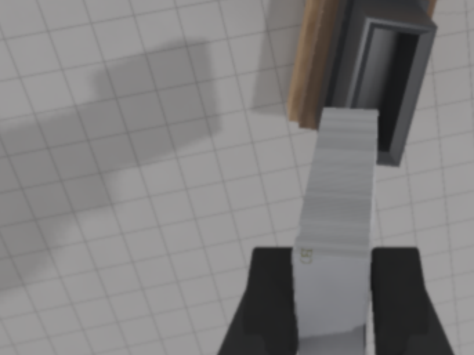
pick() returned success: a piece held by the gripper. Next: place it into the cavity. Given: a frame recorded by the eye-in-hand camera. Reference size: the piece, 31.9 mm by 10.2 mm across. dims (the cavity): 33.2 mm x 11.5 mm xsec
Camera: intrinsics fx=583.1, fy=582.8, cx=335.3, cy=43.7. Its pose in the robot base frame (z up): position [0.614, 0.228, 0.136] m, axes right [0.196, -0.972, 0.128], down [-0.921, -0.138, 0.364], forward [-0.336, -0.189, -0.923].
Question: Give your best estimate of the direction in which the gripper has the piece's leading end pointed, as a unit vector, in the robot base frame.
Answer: [0.14, -0.20, -0.97]
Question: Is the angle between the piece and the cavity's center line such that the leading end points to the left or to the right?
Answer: Right
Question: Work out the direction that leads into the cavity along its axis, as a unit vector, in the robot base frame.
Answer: [0.00, 0.00, -1.00]
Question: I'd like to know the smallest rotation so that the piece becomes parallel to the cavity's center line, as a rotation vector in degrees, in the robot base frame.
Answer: [12, 8, 0]
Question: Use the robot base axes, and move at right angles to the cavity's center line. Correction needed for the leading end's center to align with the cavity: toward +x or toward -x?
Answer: +x
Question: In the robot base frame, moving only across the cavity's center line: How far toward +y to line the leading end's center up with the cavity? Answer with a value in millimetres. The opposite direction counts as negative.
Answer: -12.1
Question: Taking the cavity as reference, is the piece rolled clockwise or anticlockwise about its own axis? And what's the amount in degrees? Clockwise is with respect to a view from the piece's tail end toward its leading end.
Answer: Anticlockwise, 12°
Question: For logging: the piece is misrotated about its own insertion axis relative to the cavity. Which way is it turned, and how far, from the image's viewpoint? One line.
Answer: counterclockwise 12 degrees
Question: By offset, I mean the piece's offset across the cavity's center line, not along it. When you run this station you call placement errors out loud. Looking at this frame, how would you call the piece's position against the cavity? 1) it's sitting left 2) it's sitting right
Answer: 1
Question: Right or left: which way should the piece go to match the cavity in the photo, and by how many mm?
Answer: Right, 12.9 mm
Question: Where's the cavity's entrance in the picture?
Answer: (383, 96)
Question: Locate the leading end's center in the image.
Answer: (350, 174)
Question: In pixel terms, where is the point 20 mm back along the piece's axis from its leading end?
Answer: (341, 251)
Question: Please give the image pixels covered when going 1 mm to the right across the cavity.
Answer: 4.0
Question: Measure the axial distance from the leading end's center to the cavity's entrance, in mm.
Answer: 28.8 mm
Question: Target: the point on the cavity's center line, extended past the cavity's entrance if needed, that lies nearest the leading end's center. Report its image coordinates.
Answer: (413, 160)
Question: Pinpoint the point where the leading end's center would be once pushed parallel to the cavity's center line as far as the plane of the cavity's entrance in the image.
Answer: (332, 108)
